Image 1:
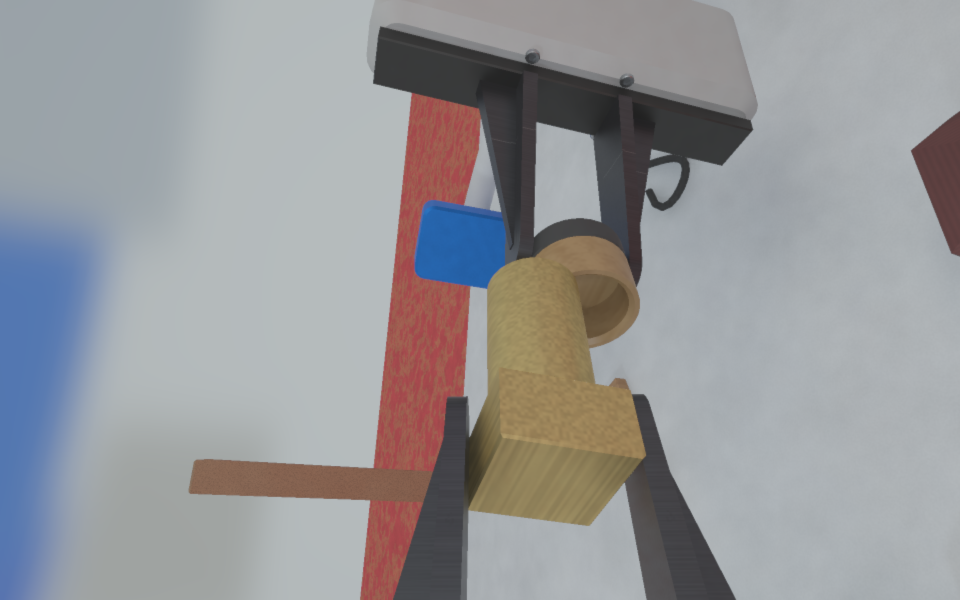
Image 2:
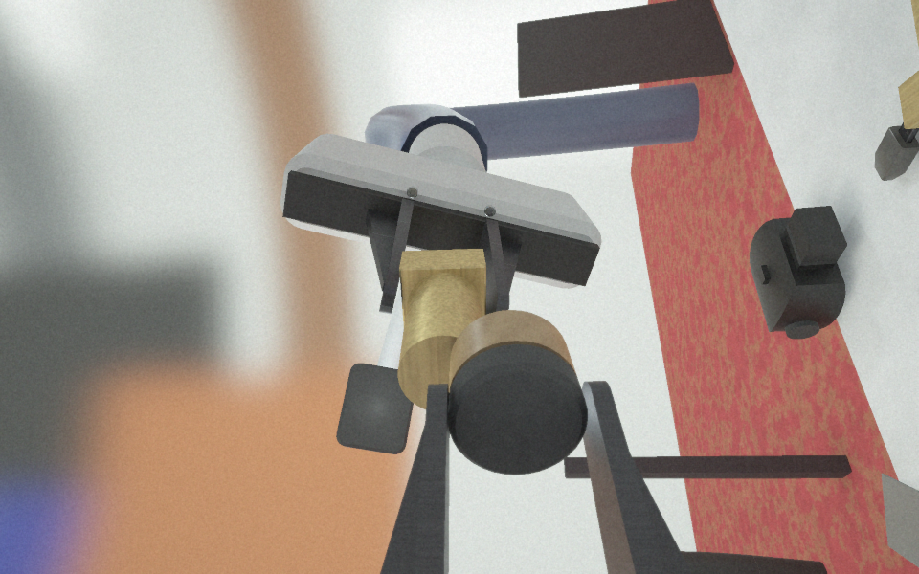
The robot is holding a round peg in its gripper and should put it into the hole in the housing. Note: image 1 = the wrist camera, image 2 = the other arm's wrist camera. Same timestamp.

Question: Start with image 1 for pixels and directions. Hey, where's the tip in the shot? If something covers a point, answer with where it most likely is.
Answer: (532, 293)
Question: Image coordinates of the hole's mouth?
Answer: (584, 312)
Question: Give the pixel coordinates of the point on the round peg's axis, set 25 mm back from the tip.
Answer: (539, 368)
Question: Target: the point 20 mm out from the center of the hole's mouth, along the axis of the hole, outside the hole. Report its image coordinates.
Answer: (597, 369)
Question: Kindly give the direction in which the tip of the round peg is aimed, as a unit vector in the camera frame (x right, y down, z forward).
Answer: [0.00, -0.67, 0.74]
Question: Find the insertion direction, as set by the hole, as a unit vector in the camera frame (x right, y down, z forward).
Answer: [-0.02, -0.67, 0.74]
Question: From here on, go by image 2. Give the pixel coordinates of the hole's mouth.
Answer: (509, 362)
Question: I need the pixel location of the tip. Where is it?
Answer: (443, 375)
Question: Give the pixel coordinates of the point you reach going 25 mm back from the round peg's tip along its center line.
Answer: (444, 326)
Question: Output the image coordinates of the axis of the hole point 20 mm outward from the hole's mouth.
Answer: (503, 323)
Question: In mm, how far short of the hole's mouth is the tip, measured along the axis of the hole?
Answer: 1.4 mm
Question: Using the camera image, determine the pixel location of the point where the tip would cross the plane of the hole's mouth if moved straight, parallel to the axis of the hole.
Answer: (443, 378)
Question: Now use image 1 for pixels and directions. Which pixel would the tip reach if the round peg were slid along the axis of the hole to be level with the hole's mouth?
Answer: (531, 289)
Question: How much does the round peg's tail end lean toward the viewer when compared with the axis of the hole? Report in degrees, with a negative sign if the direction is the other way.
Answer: 0
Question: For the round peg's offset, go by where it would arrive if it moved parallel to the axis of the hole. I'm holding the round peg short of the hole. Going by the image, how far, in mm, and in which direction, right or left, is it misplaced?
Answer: 12.5 mm, left
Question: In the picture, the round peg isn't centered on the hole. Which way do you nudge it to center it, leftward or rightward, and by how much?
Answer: Rightward, 12.5 mm
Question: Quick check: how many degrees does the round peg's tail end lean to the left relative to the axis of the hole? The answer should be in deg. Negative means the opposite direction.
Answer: 1
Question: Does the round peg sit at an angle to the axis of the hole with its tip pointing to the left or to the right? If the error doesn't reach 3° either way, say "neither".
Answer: neither
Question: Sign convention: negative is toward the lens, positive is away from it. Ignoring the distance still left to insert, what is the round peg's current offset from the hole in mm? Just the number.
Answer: -11.2
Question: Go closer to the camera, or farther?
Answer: Farther.
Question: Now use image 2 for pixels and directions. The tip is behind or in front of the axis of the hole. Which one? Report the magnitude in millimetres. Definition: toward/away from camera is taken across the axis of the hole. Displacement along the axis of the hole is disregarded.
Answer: 3.9 mm behind
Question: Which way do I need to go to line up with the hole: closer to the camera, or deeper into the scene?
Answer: Closer to the camera.
